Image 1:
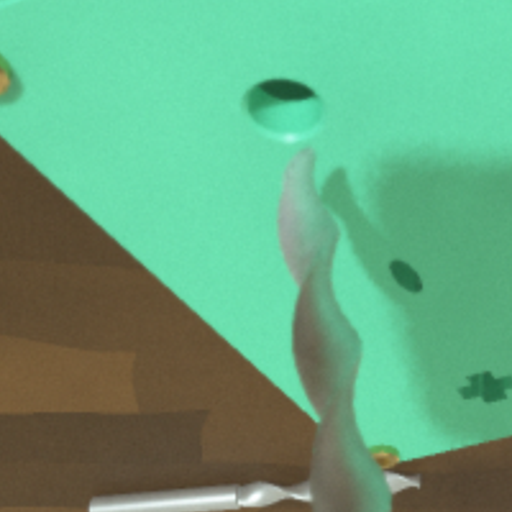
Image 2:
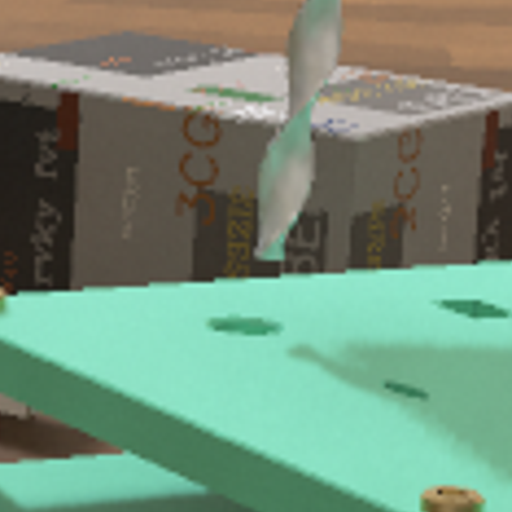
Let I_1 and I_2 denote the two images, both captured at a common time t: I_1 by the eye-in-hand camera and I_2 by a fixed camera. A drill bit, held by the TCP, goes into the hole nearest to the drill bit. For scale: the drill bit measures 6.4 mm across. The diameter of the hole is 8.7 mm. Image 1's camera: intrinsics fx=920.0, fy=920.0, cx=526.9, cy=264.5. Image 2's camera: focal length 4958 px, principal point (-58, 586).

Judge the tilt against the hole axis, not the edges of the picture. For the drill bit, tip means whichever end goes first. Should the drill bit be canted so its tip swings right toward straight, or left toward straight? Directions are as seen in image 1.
Right

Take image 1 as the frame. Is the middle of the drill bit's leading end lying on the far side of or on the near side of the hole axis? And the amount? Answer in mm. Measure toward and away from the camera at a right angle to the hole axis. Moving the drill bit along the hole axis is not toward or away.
far side, 0.6 mm

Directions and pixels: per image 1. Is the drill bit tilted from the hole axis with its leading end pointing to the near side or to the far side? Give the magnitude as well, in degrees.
far side, 8°

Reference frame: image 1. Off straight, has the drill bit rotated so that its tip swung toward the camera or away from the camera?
Away from the camera
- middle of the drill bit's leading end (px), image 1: (299, 168)
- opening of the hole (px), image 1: (284, 111)
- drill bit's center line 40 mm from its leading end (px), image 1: (346, 465)
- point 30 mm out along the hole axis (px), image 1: (261, 320)
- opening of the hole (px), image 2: (244, 325)
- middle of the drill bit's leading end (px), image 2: (267, 258)
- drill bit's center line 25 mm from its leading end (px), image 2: (312, 51)
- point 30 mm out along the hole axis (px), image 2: (260, 76)
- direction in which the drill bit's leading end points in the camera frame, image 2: [-0.21, 0.97, 0.13]
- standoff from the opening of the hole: 8.4 mm
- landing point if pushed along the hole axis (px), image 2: (262, 327)
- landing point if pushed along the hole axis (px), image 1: (304, 117)
